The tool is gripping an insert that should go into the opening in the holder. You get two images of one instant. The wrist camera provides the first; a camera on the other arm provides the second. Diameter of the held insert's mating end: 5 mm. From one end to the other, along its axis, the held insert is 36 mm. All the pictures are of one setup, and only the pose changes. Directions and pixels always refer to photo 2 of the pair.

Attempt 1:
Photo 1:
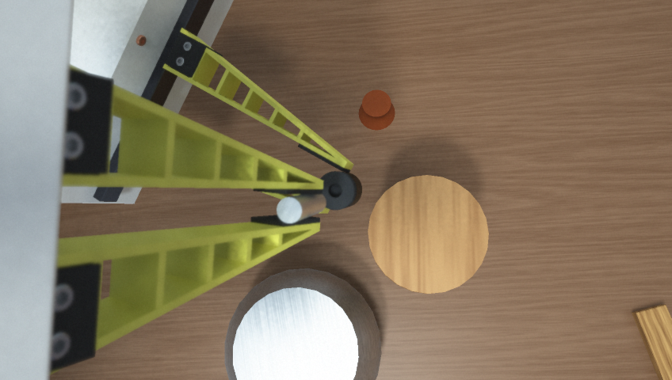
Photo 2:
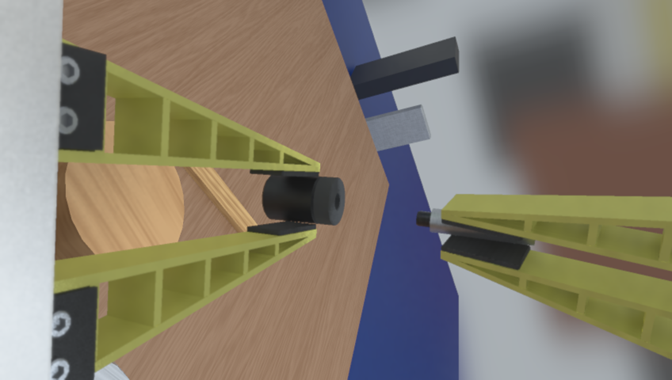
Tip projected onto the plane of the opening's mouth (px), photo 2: (338, 211)

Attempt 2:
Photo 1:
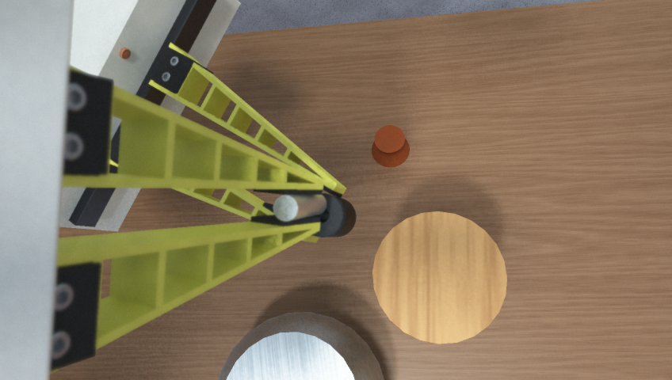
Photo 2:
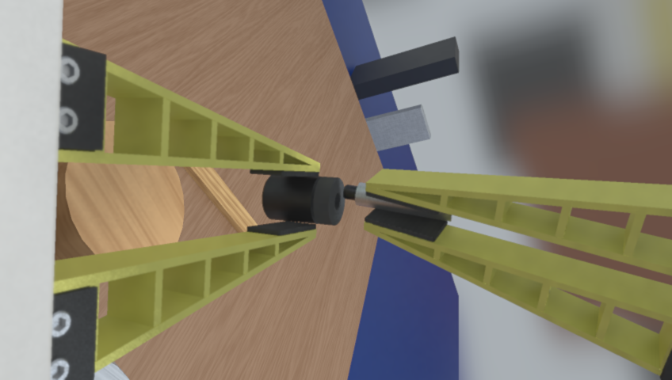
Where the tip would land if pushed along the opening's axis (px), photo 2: (336, 190)

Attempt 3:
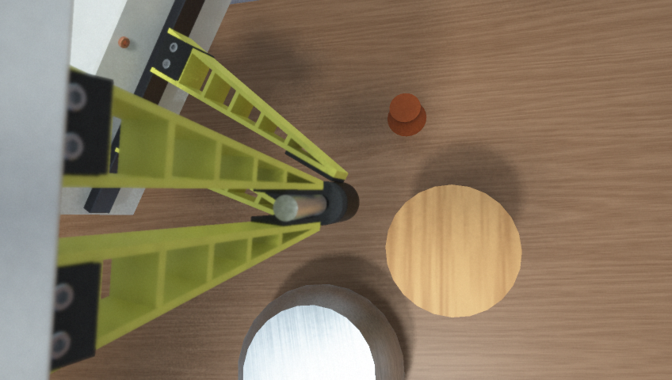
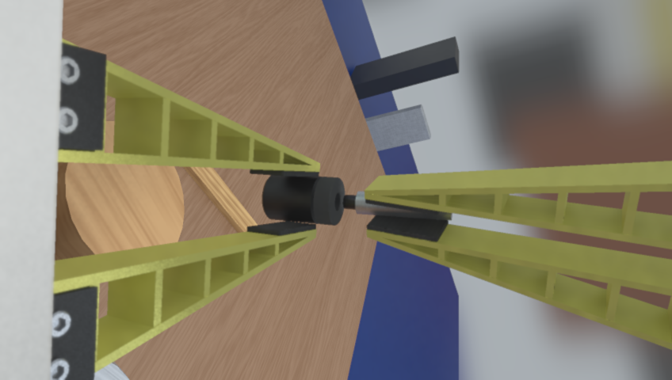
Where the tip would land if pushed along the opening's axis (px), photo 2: (338, 201)

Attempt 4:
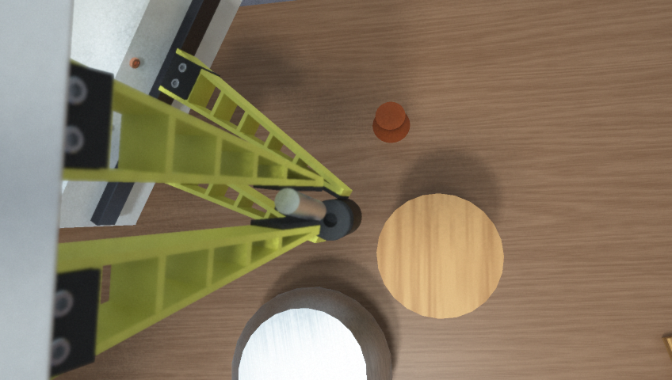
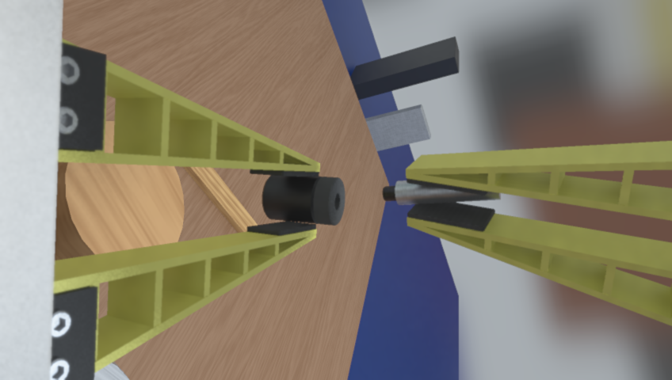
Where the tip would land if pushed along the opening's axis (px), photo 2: (336, 190)

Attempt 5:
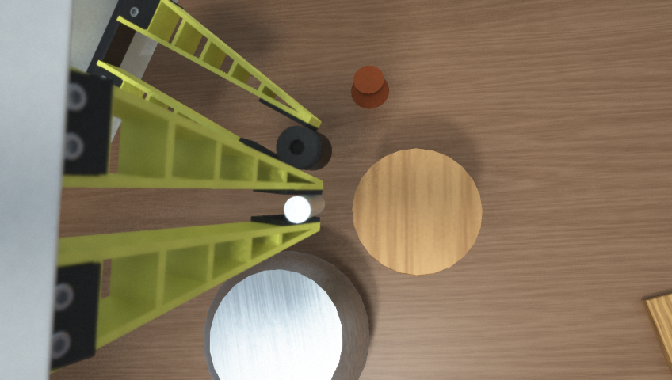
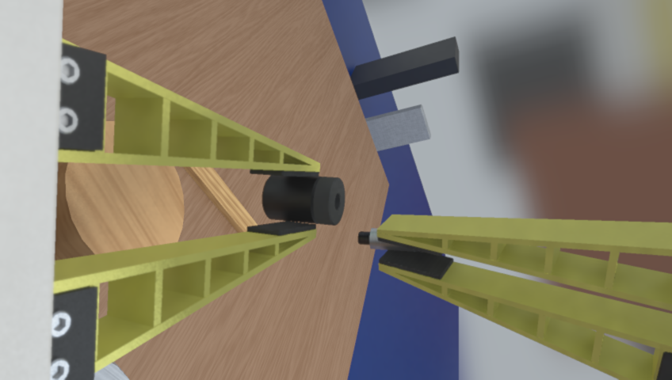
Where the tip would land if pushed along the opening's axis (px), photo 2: (350, 236)

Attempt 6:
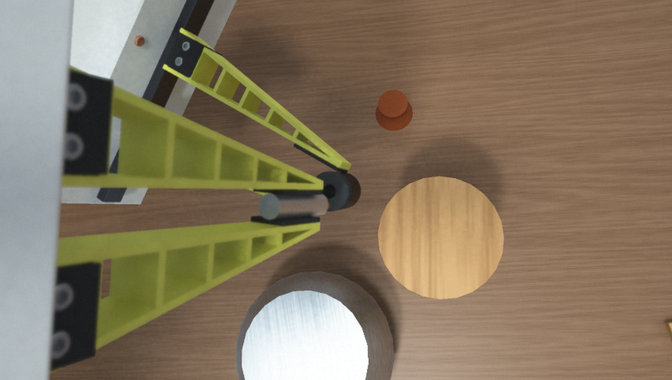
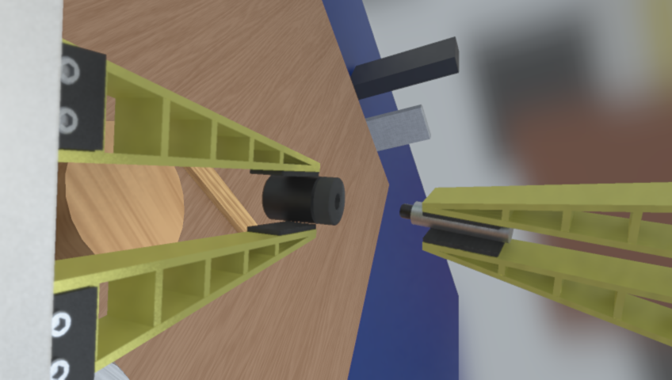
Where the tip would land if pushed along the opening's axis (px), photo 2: (343, 205)
